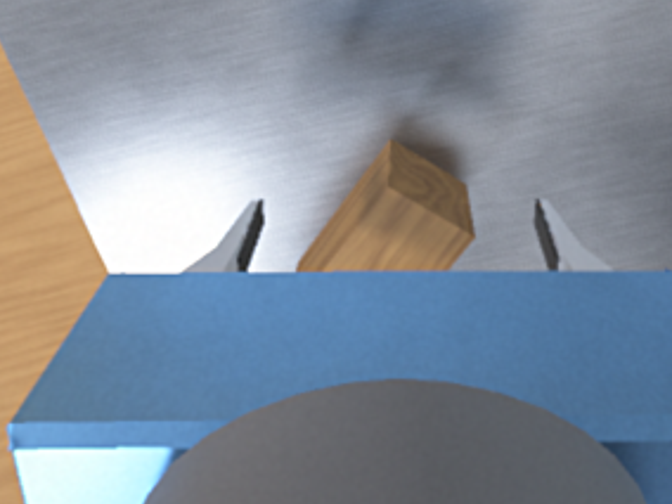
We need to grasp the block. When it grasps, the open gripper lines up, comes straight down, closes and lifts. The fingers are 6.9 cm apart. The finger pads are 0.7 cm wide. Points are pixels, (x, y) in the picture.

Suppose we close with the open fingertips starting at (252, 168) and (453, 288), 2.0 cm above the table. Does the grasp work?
Yes.
